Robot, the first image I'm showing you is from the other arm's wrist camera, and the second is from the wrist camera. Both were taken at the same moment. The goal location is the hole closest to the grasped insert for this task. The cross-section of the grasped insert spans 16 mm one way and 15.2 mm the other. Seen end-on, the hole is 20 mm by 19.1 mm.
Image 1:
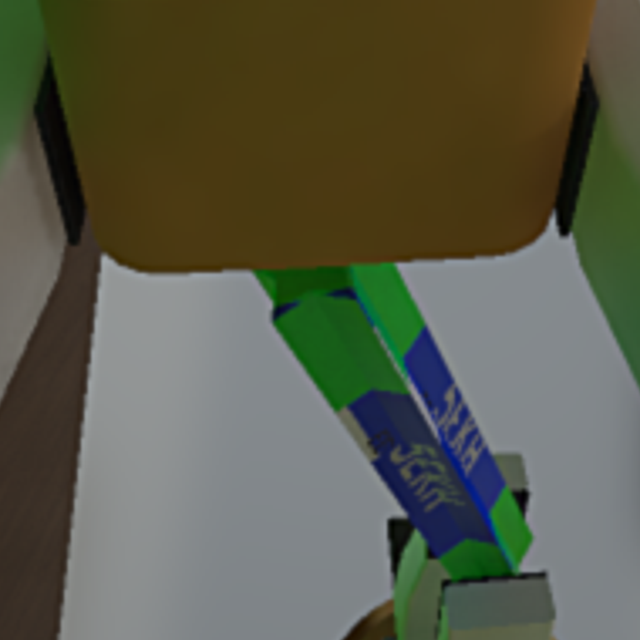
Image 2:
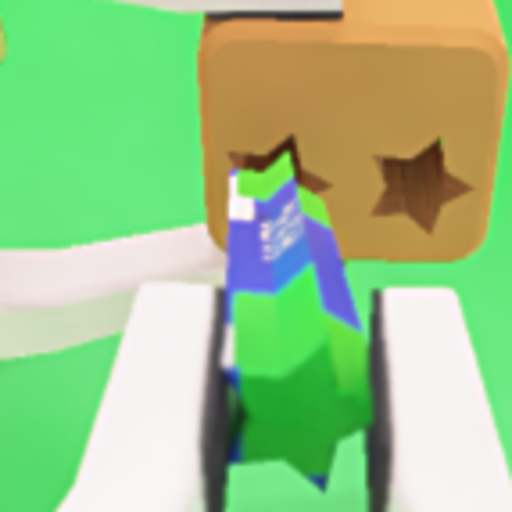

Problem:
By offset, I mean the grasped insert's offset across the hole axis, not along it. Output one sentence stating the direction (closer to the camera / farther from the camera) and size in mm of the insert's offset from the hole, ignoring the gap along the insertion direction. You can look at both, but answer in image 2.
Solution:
The insert is 3.7 mm closer to the camera.
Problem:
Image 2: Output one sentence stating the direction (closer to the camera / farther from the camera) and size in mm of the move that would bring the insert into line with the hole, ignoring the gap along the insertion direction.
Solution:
Move it 3.7 mm farther from the camera.
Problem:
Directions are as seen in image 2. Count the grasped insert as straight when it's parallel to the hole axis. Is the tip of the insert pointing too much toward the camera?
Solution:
No
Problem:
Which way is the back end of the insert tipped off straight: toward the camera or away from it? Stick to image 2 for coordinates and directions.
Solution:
The back end is tipped toward the camera.
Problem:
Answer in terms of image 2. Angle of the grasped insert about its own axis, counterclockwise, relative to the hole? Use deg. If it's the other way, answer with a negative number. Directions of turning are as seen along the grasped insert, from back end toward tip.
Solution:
0.0
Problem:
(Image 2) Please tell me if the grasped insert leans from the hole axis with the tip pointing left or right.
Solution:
Left
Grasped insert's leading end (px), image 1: (309, 258)
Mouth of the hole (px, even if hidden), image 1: (271, 186)
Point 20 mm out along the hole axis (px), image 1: (278, 305)
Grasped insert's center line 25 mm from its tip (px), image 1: (374, 367)
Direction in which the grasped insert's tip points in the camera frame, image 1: [-0.30, -0.64, -0.70]
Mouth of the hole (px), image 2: (275, 184)
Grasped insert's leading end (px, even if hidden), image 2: (272, 199)
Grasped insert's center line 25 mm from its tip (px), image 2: (276, 234)
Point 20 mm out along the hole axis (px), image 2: (272, 246)
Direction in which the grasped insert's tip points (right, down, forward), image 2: [-0.10, -0.42, 0.90]
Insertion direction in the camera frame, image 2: [-0.04, -0.70, 0.72]
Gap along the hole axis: 11.6 mm
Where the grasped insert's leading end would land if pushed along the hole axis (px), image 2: (274, 164)
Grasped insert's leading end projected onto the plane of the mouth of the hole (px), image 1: (307, 186)
